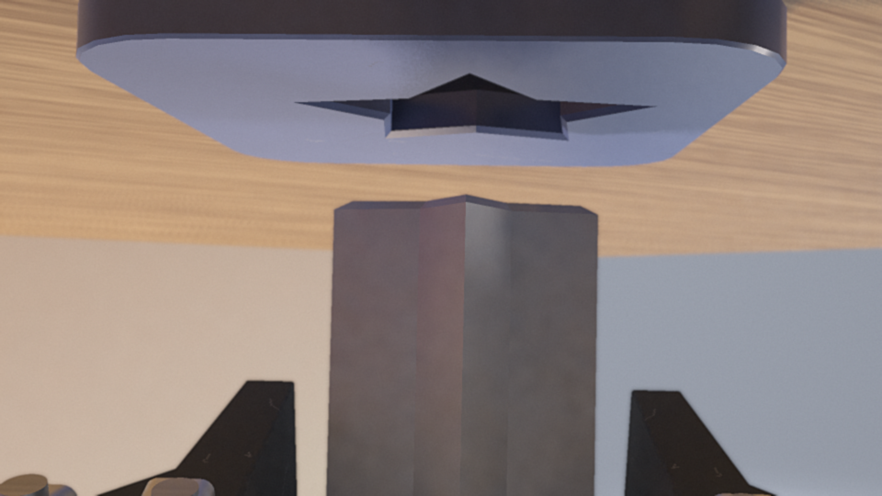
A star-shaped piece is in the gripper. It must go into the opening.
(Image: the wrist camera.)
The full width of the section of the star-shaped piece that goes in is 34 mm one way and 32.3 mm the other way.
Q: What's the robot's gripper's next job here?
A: Shift the star-shaped piece 2 mm towards the camera. Then push it straight in.
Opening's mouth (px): (474,115)
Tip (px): (465,206)
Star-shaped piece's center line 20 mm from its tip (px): (462,356)
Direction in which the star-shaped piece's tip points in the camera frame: [0.02, -1.00, 0.05]
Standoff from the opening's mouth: 12 mm
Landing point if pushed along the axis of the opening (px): (467,118)
